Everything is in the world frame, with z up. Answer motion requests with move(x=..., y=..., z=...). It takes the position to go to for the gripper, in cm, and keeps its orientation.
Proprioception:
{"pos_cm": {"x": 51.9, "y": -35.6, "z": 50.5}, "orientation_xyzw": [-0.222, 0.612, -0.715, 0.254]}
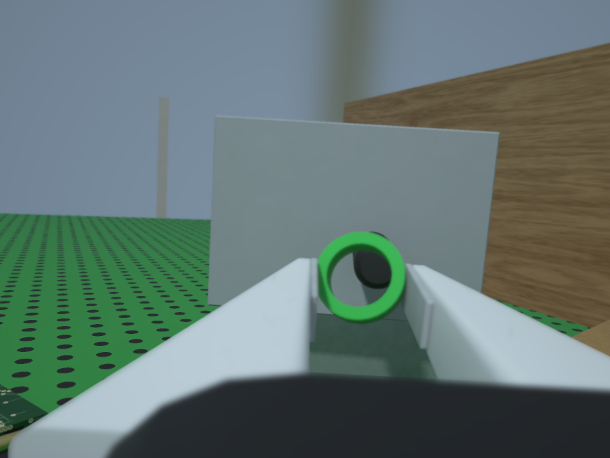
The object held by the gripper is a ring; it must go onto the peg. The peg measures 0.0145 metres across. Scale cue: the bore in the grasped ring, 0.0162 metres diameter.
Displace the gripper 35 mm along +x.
move(x=55.4, y=-35.6, z=50.5)
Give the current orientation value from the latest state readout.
[-0.222, 0.612, -0.715, 0.254]
